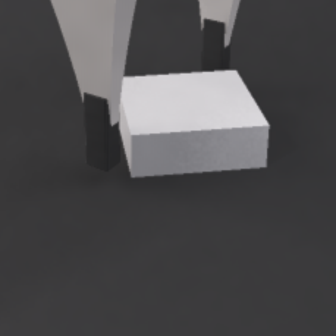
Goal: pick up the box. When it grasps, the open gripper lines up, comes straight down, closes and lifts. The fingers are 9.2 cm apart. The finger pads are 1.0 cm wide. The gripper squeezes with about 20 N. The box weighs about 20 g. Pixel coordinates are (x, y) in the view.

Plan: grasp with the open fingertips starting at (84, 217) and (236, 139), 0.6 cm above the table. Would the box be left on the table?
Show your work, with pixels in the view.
Way in: a finger hits the box at (244, 100).
Answer: Yes
